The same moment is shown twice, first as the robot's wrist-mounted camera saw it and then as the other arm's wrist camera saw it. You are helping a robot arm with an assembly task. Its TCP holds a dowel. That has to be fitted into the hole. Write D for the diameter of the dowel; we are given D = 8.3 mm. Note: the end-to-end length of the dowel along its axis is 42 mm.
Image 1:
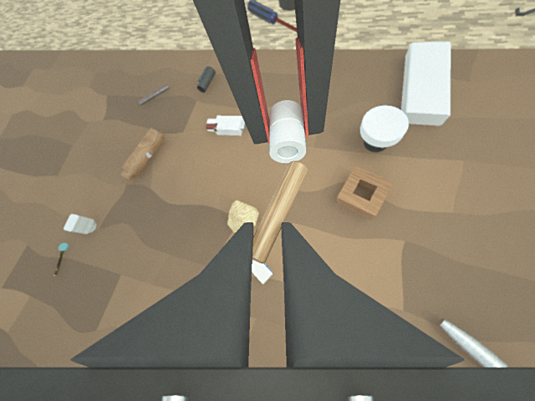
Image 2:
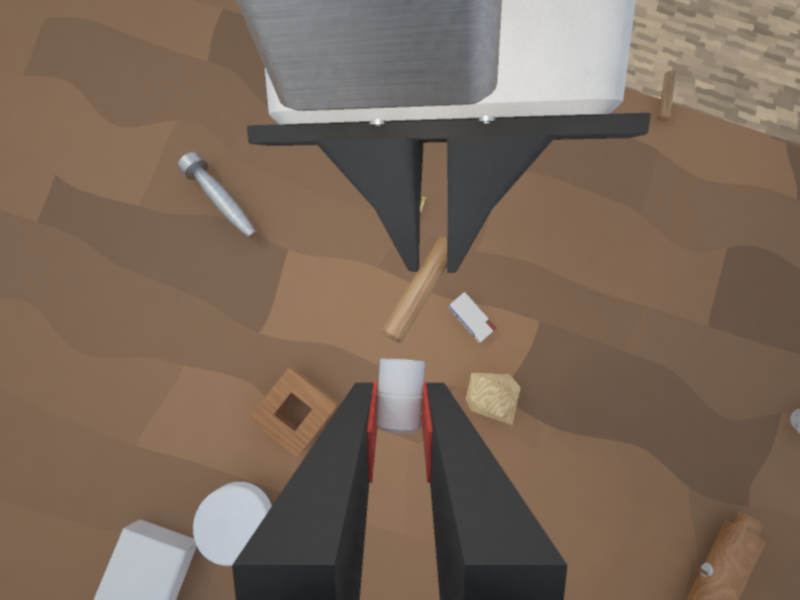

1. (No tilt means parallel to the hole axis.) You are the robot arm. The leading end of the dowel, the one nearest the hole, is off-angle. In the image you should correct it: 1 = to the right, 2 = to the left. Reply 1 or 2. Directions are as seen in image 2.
1
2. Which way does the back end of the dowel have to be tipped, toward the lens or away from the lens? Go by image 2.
Toward the lens
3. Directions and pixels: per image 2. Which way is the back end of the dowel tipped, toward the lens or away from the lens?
Away from the lens
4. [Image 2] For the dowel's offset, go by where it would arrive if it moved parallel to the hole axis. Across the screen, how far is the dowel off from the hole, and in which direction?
4.6 mm to the left
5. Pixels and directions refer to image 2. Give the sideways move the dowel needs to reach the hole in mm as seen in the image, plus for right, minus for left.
+4.6 mm
